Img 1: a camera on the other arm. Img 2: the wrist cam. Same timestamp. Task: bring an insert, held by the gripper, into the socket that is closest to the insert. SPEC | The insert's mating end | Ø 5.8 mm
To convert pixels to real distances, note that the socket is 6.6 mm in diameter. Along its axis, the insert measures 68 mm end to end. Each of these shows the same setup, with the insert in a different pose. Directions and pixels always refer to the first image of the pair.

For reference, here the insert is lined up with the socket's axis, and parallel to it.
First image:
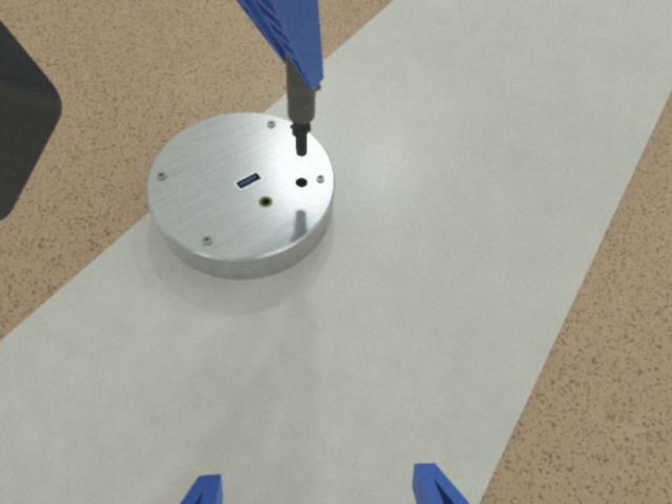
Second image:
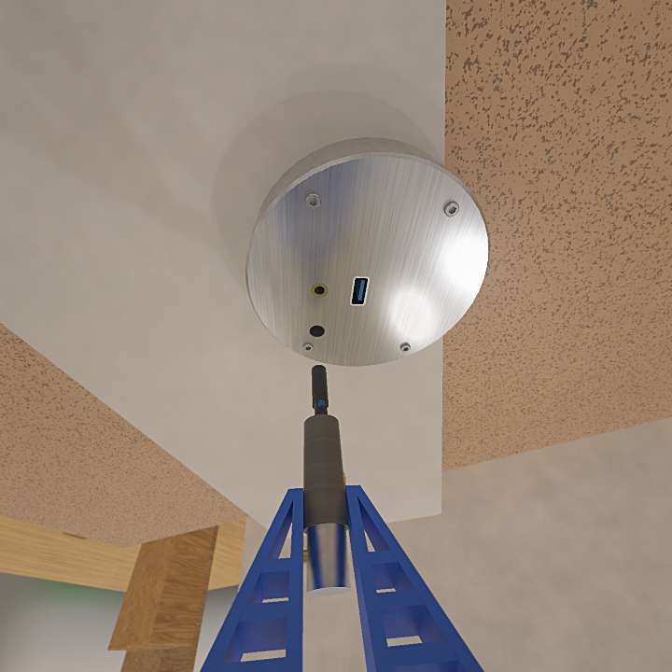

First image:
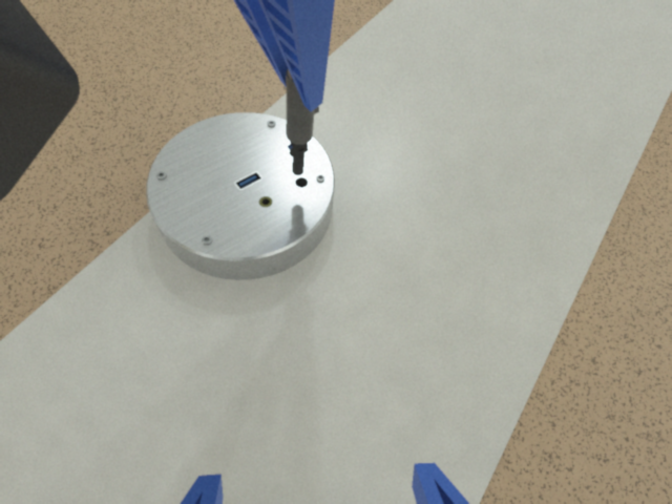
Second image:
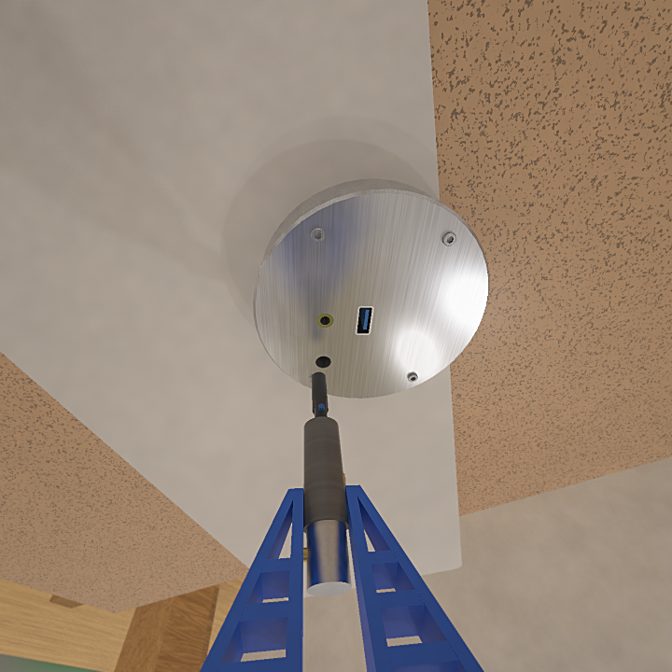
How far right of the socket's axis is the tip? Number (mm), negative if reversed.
-1.8

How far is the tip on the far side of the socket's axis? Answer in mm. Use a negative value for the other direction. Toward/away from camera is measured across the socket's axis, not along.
-4.4

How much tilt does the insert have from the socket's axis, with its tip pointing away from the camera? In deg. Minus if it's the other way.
-2

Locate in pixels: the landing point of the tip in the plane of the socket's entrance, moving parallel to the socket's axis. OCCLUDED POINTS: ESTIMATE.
(298, 189)

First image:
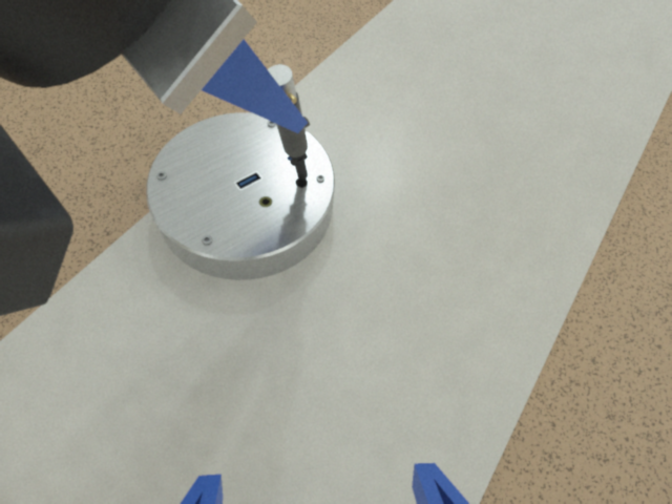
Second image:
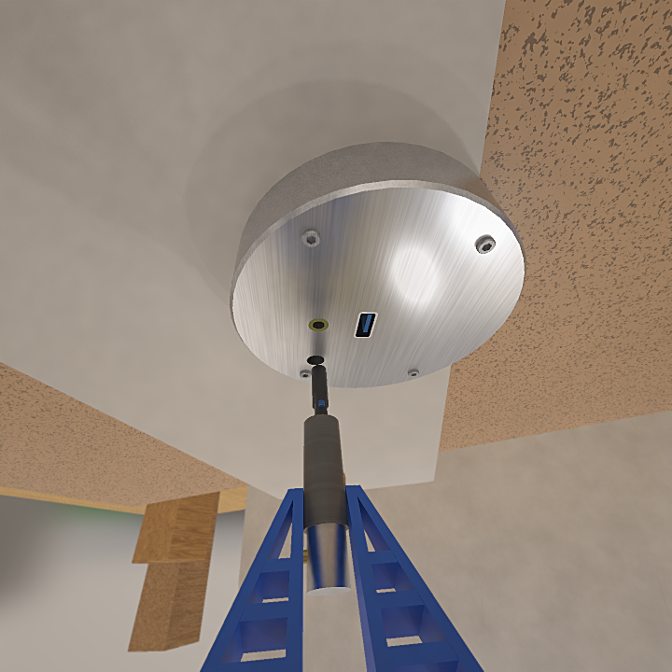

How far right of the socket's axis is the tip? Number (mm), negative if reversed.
0.6

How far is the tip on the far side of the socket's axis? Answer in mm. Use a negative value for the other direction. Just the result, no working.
1.9

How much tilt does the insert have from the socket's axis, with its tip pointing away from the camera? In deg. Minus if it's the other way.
6

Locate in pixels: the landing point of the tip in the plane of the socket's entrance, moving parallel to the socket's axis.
(302, 179)
